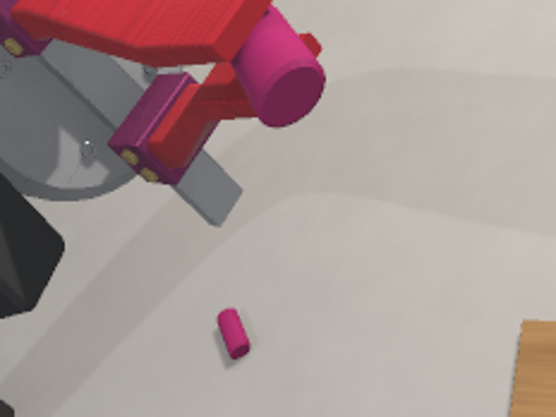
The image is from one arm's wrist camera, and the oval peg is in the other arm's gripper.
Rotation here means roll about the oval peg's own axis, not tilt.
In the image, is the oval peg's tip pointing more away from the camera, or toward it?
toward

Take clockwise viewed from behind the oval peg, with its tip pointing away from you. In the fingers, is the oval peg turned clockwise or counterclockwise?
clockwise

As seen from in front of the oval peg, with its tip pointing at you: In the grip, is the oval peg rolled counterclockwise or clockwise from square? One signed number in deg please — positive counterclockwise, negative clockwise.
+11
